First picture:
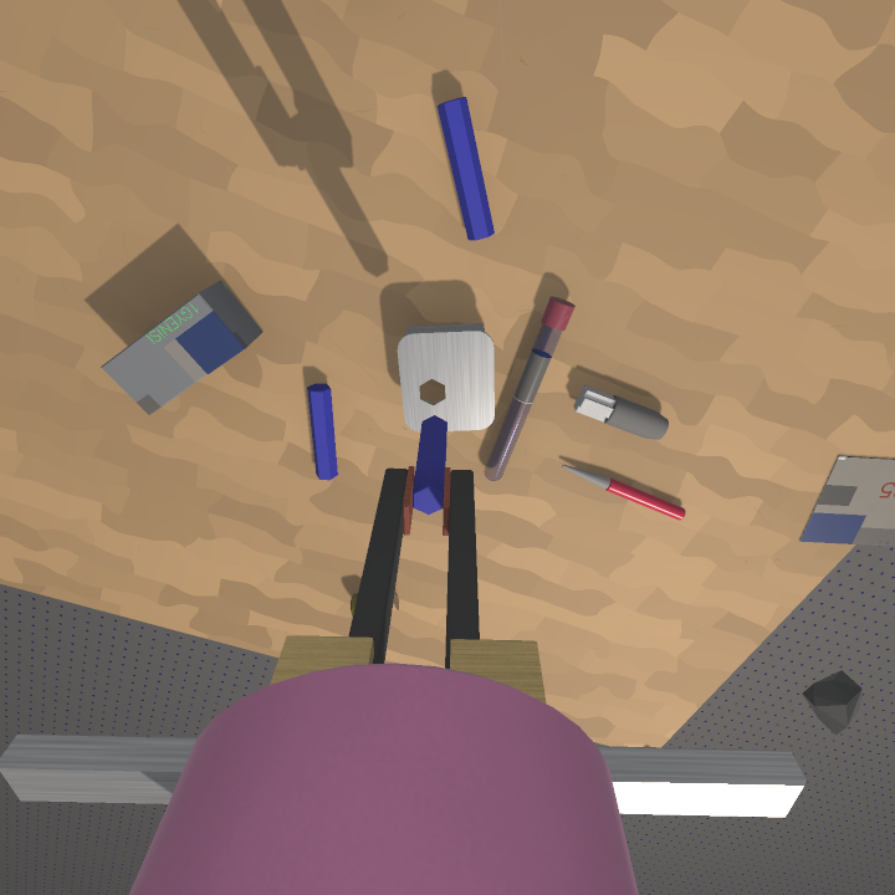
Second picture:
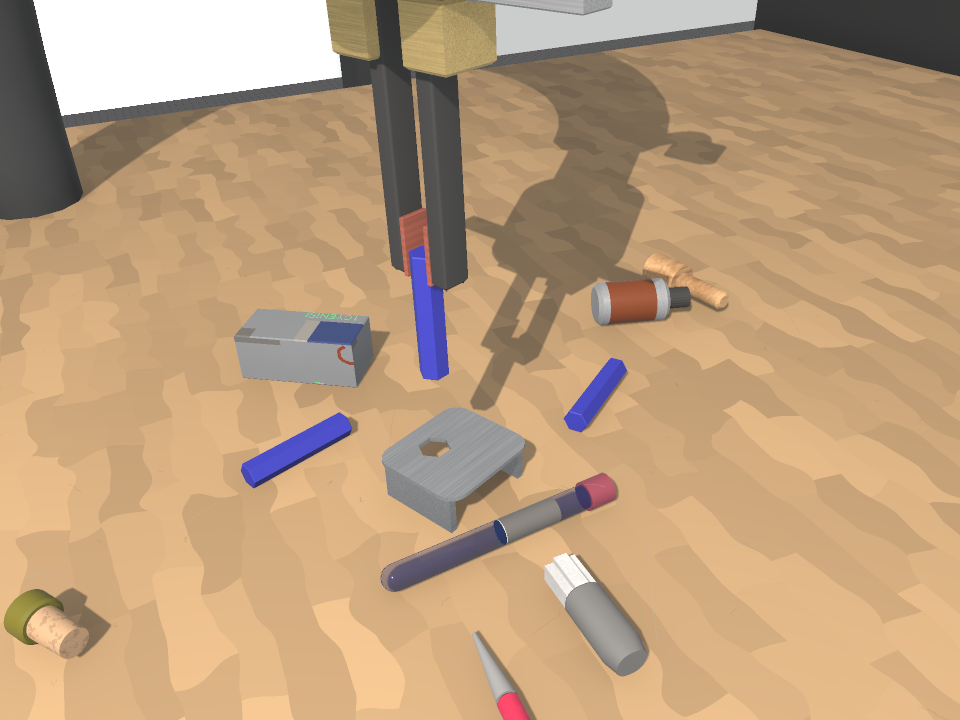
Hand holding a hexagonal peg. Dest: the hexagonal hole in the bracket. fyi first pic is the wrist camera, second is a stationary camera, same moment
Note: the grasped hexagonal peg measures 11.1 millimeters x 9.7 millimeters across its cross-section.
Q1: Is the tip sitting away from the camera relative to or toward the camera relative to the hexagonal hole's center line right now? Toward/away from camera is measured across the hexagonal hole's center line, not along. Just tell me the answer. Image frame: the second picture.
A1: toward
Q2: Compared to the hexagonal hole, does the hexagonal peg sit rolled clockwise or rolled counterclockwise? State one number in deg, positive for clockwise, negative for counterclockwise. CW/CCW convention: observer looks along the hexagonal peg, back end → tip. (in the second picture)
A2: 4
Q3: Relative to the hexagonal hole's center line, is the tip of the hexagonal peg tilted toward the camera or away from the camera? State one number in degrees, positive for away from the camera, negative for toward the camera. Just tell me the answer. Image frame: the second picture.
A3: 1
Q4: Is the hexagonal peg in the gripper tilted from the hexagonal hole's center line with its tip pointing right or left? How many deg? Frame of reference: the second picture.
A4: right, 1 degree
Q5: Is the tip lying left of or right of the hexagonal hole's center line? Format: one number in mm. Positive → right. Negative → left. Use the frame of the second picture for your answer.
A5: 2.0
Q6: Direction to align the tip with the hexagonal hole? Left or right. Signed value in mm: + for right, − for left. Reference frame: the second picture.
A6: -2.0
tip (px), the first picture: (434, 427)
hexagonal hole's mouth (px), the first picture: (432, 392)
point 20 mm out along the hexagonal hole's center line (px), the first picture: (430, 411)
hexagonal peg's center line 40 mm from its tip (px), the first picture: (429, 485)
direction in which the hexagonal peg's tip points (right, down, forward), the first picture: [0.01, -0.50, 0.87]
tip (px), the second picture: (434, 373)
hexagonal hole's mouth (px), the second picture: (434, 447)
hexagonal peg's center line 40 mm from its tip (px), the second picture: (426, 274)
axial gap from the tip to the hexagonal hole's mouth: 35.3 mm
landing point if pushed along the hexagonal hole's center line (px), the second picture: (439, 449)
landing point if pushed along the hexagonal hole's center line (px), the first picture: (438, 391)
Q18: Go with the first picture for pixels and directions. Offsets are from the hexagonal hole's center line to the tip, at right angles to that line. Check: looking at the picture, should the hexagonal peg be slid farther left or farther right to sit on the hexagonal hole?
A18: Farther left
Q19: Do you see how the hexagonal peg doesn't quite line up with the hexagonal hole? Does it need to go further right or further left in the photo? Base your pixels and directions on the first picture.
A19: It needs to go further left.
